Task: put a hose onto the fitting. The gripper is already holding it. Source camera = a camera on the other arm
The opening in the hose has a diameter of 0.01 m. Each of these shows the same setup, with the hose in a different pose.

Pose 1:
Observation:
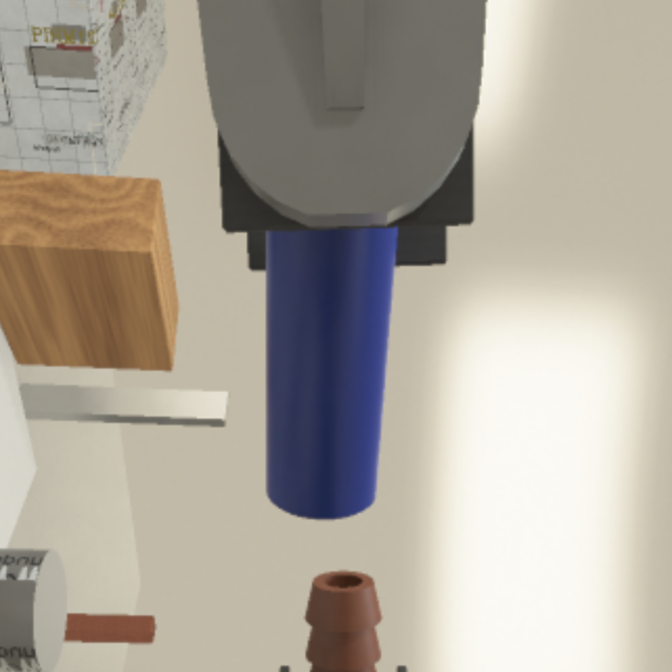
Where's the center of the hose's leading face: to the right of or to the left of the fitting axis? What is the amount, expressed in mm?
3 mm left
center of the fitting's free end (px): (343, 581)

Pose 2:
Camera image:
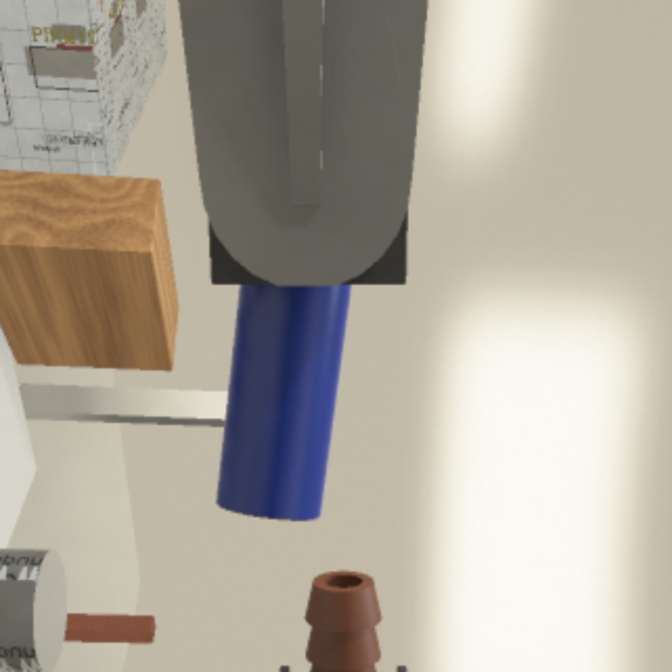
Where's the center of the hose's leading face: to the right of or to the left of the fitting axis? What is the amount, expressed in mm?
9 mm left
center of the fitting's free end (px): (343, 581)

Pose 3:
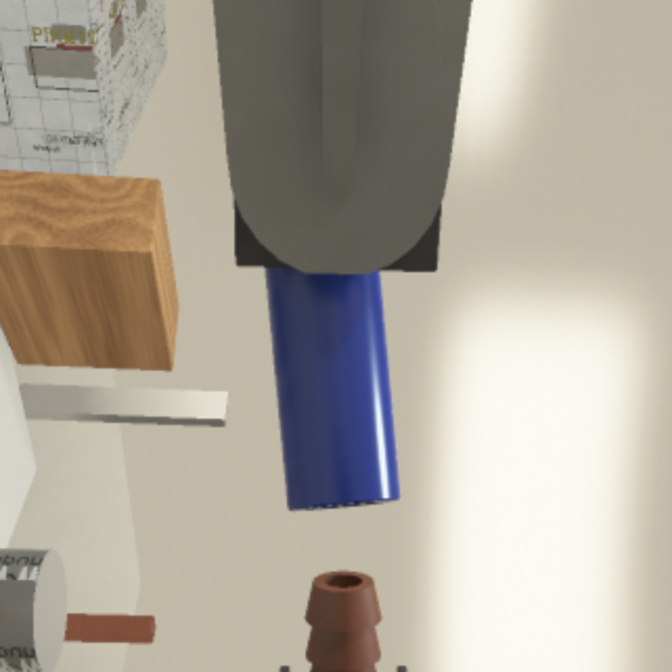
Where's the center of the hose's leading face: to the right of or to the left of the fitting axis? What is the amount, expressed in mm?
0 mm
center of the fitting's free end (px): (343, 581)

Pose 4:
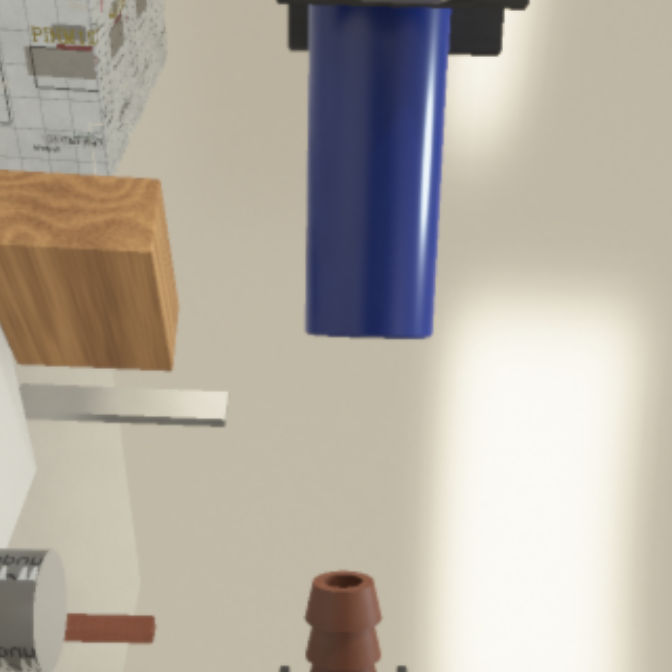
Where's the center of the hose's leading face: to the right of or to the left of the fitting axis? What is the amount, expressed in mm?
3 mm right
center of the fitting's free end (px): (343, 581)

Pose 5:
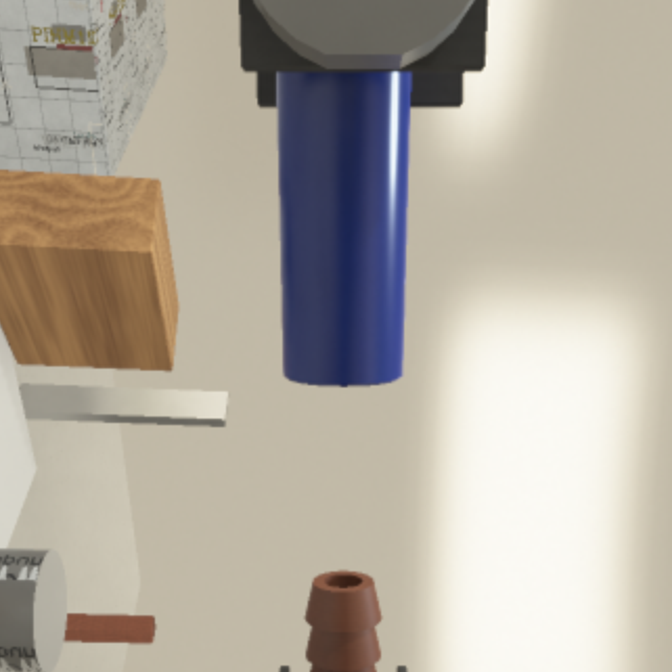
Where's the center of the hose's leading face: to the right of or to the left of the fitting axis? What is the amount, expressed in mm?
0 mm
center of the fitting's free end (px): (343, 581)
